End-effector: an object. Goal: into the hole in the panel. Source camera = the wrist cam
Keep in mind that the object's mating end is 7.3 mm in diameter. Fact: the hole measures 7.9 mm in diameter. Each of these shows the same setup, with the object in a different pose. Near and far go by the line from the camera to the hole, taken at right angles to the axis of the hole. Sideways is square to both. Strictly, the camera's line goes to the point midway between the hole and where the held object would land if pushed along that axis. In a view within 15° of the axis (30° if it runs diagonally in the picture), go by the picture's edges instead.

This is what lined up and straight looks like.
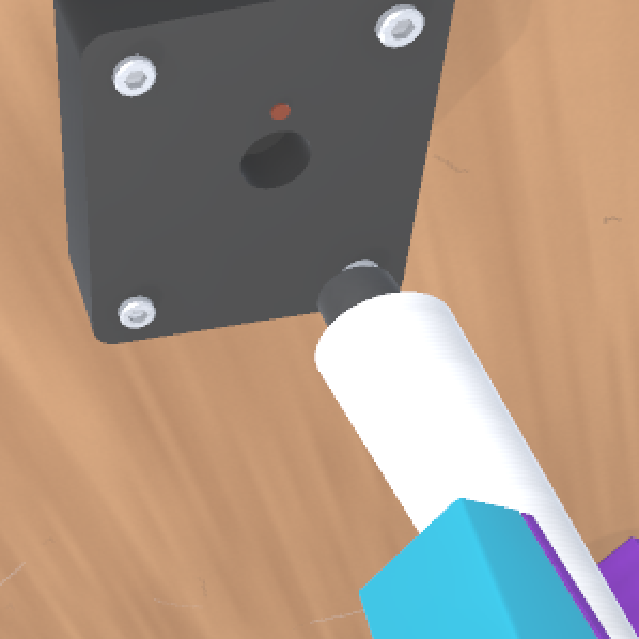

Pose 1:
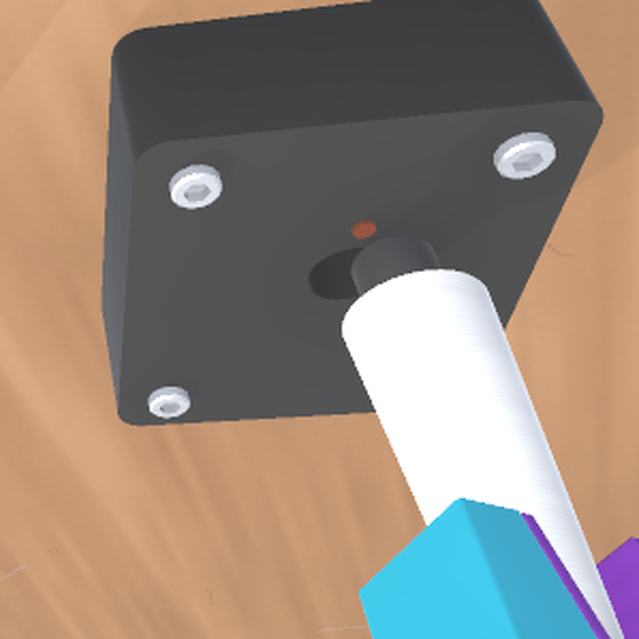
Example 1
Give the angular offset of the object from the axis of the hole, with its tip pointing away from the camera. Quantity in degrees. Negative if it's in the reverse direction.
2
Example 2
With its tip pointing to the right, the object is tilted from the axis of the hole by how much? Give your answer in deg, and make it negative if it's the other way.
-2
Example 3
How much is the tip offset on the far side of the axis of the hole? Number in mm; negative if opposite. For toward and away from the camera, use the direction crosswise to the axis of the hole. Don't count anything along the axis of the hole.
-0.7
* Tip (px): [391, 260]
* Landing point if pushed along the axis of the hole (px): [390, 257]

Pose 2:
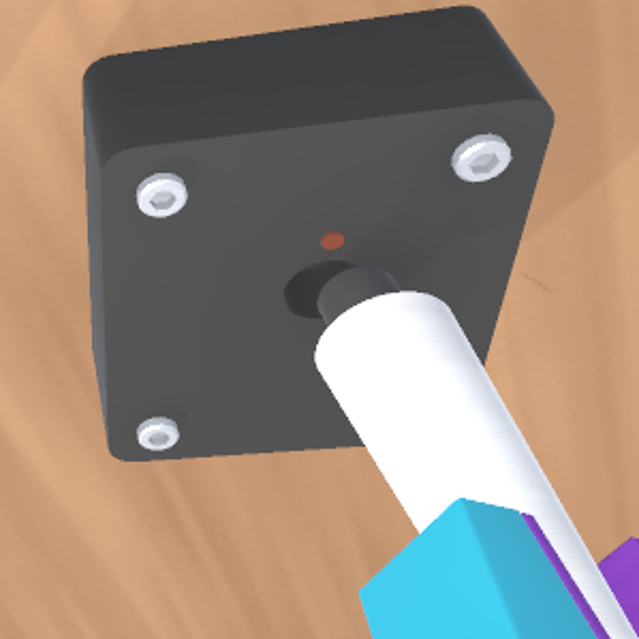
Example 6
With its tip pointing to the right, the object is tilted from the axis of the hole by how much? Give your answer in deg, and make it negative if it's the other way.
-6
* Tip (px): [354, 293]
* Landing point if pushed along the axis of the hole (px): [353, 289]

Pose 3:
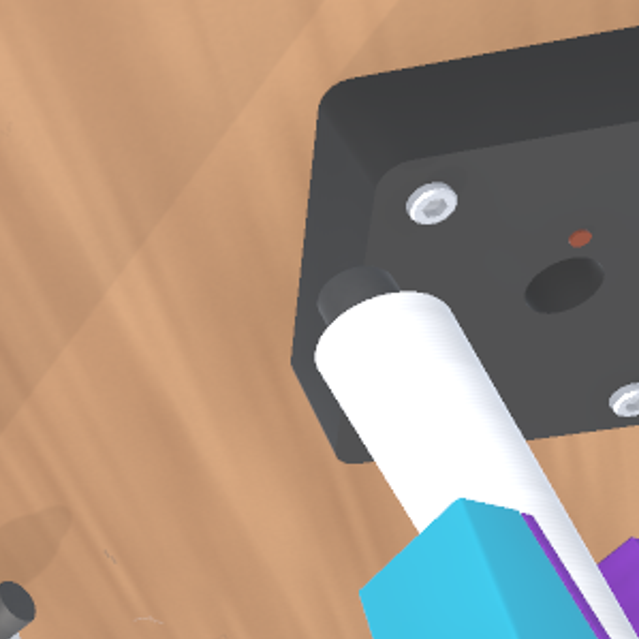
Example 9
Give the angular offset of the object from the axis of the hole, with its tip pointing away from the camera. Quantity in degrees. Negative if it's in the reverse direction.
0
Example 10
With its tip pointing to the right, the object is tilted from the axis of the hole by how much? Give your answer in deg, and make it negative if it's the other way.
0
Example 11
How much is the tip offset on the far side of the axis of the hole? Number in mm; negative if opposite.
-22.7
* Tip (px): [354, 293]
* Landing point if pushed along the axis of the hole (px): [326, 246]

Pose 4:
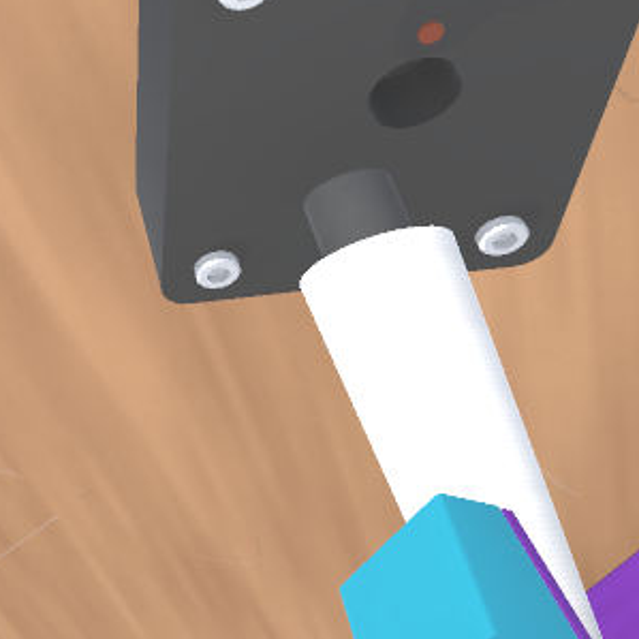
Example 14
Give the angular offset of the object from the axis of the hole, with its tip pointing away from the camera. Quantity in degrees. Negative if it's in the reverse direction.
-21
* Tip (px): [345, 189]
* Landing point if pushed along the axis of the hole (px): [320, 132]

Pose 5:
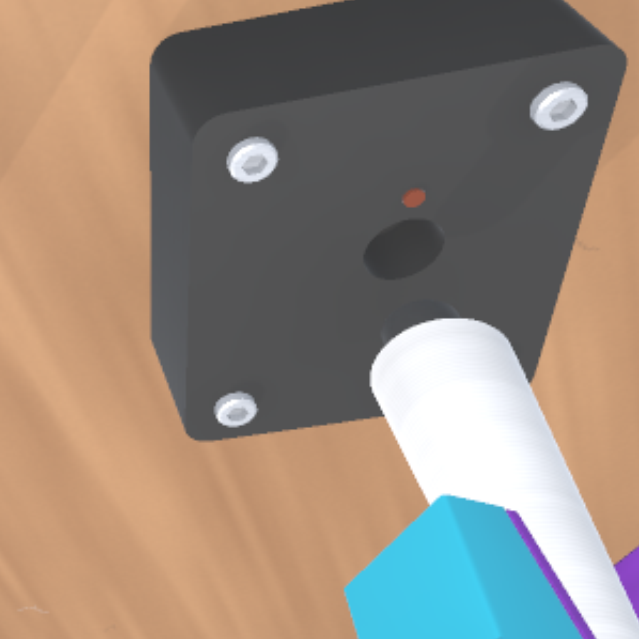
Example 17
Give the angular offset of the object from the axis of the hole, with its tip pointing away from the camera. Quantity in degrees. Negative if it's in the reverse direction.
11
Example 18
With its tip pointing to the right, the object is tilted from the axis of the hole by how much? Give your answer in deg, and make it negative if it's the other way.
4
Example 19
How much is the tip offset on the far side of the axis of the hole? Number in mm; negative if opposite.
4.8
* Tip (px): [420, 327]
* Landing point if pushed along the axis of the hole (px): [396, 290]
